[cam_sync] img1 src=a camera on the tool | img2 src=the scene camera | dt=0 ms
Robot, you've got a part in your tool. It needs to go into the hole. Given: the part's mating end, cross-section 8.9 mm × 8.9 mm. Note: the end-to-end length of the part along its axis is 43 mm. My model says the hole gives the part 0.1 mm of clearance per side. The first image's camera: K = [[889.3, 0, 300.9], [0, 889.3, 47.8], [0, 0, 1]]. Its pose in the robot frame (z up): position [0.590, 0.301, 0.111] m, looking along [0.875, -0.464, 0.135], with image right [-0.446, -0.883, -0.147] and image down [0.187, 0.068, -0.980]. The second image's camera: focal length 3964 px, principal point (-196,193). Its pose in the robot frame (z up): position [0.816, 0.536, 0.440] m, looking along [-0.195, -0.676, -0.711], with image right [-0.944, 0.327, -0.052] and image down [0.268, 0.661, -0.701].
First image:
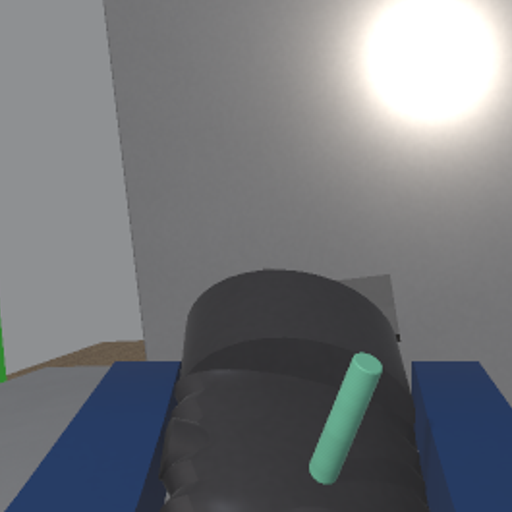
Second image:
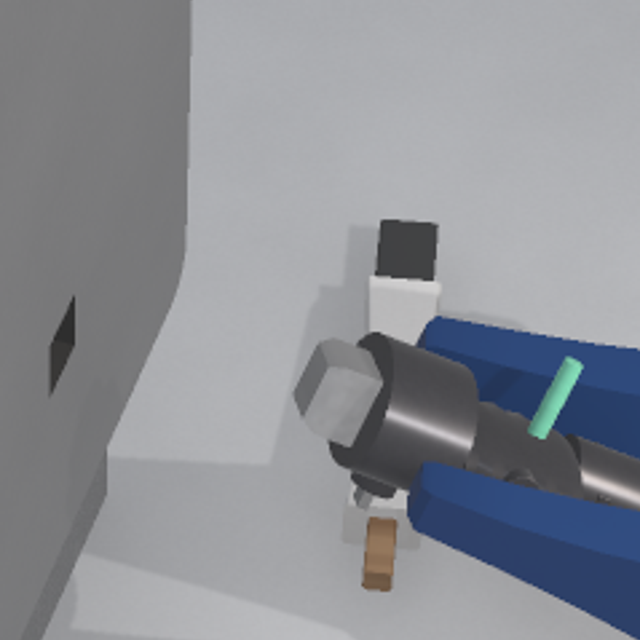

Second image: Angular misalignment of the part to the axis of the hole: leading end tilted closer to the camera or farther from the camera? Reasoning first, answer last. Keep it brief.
If it were straight, the part would be seen about 80° from end-on
It's seen about 108° from end-on
Its rear end leans 108 - 80 = 28° farther from the camera, so its leading end points closer to the camera
=> Closer
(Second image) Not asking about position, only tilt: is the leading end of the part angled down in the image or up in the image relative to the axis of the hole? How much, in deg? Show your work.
Leading end at (310,380)
30 mm back along its center line: (541,468)
If it were straight, that would be at (566,445)
The difference has a component of 27.8 px down in the image
At about 8.71 px/mm, that's 27.8 / 8.71 = 3.2 mm
Its rear end leans asin(3.2 / 30) = 6° that way, so its leading end points up in the image
=> Up, 6 degrees
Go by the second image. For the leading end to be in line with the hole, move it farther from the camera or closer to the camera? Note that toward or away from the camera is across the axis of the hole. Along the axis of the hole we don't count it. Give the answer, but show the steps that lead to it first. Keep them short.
The second image: leading end at (310,380), hole at (62,346)
The first image: leading end at (290,304), hole at (362,311)
Let g be the gap along the axis, d the offset away from the second image's camera, and s the offset downward in the second image
s ≈ -3.3 mm
In the second image it looks 28.6 mm out along the axis: 0.97 g + 0.23 d = 28.6
In the first image it looks -5.9 mm across the axis (right is positive): 1.0 d + 0.05 s = -5.9
Solving: g = 30.8 mm, d = -5.7 mm
=> Farther
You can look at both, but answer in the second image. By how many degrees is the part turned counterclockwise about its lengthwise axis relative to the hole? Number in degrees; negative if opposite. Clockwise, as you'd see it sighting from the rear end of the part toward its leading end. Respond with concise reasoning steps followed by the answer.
Across its leading end, its midline runs from (297,406) to (323,354)
Matched to the hole, that would run from (296,396) to (324,363)
So it's rolled about 30° clockwise
=> -30
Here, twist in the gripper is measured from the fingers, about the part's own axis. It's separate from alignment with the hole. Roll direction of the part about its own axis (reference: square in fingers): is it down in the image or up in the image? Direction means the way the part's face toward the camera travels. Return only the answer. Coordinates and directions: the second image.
Up
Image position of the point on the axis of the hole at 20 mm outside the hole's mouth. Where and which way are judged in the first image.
(332,344)
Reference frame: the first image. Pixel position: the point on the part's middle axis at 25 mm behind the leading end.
(305,485)
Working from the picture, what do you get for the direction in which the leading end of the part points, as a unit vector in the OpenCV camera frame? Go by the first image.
[-0.06, -0.29, 0.96]
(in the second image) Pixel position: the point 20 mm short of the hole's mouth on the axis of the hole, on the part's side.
(223,387)
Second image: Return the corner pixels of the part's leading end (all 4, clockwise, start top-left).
(318,342), (328,366), (302,419), (292,393)
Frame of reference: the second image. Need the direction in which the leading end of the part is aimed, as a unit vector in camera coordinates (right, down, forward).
[-0.92, -0.35, -0.18]
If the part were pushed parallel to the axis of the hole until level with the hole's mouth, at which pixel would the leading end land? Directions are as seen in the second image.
(58,316)
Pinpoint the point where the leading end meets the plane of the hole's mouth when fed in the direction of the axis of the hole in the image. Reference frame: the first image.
(347,264)
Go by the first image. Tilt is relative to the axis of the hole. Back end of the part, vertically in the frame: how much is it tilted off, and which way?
22°, down
